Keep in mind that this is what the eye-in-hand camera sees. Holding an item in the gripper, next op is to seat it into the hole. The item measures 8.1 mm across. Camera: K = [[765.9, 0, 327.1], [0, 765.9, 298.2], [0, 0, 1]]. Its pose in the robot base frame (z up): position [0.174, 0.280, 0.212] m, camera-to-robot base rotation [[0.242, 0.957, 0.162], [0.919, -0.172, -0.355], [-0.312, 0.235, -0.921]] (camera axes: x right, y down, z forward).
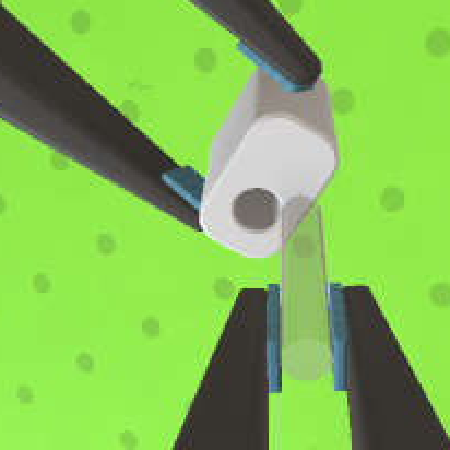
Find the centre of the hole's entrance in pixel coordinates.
x=257, y=210

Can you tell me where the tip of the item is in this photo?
x=301, y=212

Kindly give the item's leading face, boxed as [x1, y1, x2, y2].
[282, 195, 319, 227]

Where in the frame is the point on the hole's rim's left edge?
x=234, y=210

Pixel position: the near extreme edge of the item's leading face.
x=301, y=195

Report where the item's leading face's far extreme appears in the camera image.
x=300, y=228

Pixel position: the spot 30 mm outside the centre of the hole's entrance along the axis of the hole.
x=253, y=294

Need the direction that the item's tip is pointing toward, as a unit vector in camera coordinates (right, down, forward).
[-0.05, -0.57, 0.82]

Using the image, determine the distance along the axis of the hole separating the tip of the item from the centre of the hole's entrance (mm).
1 mm

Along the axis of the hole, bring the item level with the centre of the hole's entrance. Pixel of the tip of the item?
x=300, y=210

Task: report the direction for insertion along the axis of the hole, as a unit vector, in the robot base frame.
[-0.42, -0.24, -0.87]

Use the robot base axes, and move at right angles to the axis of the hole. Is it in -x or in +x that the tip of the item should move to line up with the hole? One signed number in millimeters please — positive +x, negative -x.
-2

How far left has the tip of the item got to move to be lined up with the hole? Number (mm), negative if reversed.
9

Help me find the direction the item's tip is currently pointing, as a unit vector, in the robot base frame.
[-0.42, -0.24, -0.87]

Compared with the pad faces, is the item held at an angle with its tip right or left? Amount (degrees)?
0°

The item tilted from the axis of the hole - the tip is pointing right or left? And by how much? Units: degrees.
0°
